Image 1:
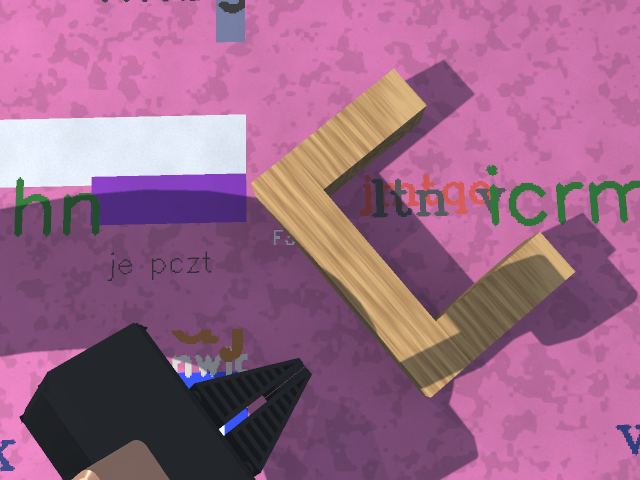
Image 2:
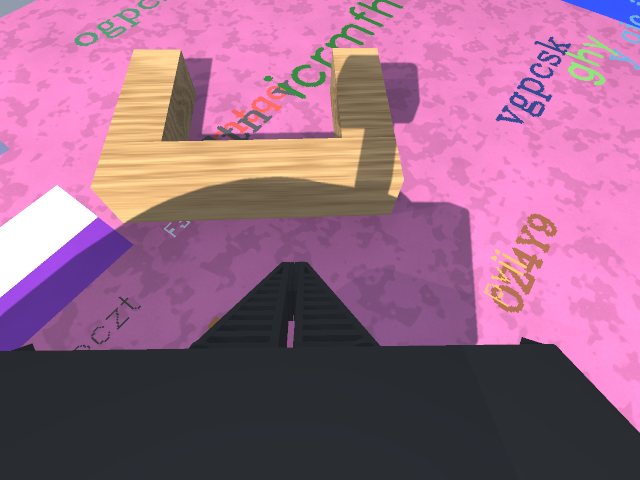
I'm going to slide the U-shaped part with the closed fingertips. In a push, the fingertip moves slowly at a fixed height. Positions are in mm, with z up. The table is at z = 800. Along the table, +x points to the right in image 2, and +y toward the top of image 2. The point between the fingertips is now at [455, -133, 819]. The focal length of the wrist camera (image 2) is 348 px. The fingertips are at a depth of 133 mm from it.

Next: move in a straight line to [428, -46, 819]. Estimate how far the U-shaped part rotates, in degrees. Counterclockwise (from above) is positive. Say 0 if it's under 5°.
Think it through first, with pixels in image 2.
The push goes from [294, 276] to [245, 112].
In image 2, it goes mostly up.
The center of mass is at [257, 144]. Projected to the push's height, it's at [256, 137].
The push's line passes through the center of mass.
Pushing up, through the center of mass, slides it with almost no turn.
Answer: 0

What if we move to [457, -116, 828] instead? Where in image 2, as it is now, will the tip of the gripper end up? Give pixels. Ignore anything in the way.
[300, 224]

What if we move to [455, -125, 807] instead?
[296, 267]

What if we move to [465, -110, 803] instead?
[319, 241]

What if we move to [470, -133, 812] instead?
[332, 283]
